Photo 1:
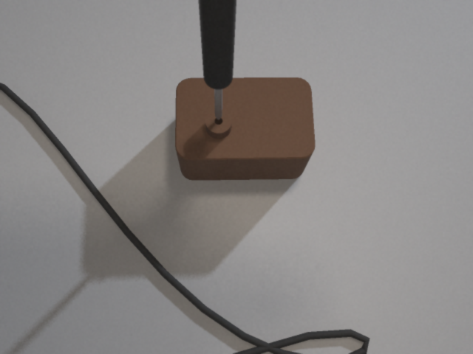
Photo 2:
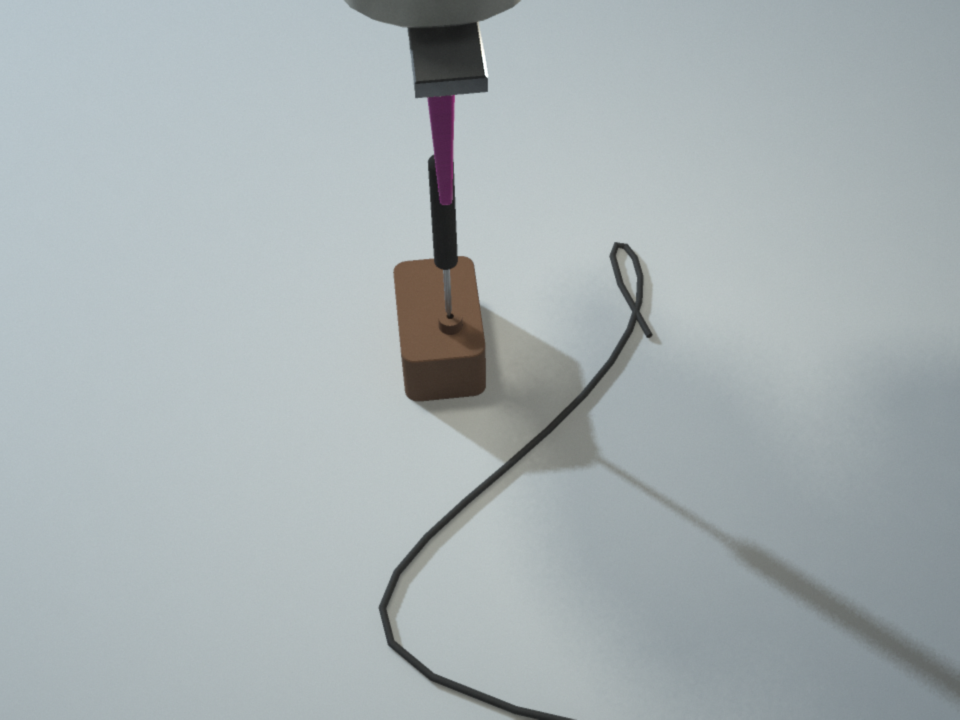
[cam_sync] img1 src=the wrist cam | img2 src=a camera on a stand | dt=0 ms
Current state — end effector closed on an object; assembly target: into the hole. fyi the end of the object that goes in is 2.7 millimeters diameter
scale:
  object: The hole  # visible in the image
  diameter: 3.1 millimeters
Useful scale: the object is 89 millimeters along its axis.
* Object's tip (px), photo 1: x=218, y=119
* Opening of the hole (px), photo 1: x=218, y=120
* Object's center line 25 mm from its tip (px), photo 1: x=218, y=89
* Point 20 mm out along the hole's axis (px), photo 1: x=218, y=97
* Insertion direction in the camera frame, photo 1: [-0.03, 0.29, 0.96]
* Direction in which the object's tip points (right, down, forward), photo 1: [-0.03, 0.29, 0.96]
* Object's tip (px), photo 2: x=448, y=316
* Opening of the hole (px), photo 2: x=450, y=316
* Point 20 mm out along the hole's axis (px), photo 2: x=448, y=284
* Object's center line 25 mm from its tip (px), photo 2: x=446, y=276
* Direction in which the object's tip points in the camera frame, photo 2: [0.02, 0.59, 0.80]
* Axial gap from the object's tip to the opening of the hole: 0.2 mm
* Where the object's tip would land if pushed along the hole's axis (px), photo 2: x=448, y=316
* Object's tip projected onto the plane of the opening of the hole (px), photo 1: x=218, y=119
